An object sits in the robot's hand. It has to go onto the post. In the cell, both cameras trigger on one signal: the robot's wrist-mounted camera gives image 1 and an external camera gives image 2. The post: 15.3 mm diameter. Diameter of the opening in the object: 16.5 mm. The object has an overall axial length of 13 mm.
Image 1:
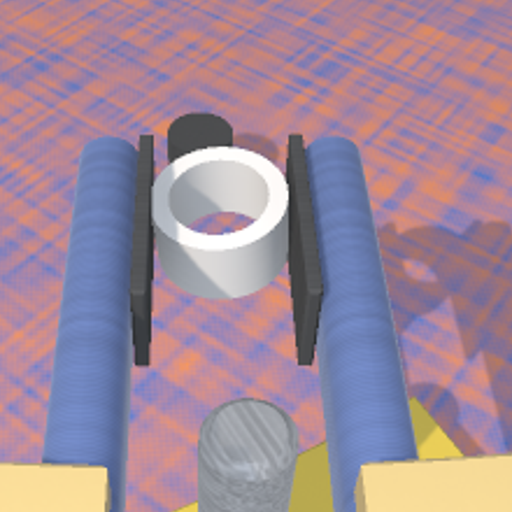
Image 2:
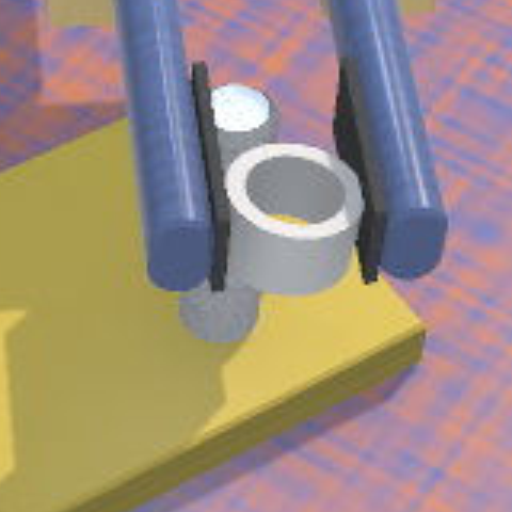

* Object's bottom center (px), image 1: [223, 247]
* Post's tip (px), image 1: [249, 431]
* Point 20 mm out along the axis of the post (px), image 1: [256, 350]
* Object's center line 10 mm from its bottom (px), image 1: [220, 209]
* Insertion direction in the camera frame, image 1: [0.00, 0.81, 0.59]
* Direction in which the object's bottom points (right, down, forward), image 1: [0.09, 0.75, 0.66]
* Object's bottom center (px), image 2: [283, 249]
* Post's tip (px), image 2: [237, 107]
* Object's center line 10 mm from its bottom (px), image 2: [292, 204]
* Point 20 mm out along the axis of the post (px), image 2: [244, 25]
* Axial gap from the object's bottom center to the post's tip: 3.4 mm
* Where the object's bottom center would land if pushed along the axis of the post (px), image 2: [281, 262]
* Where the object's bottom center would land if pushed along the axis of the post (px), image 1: [223, 260]

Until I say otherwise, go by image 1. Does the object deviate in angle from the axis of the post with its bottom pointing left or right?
Right

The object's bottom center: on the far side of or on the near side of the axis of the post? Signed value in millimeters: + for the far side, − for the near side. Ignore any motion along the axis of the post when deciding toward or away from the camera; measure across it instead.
35.5

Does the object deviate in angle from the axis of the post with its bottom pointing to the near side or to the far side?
Far side

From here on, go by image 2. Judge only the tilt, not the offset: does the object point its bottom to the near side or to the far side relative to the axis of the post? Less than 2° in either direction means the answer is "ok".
Near side
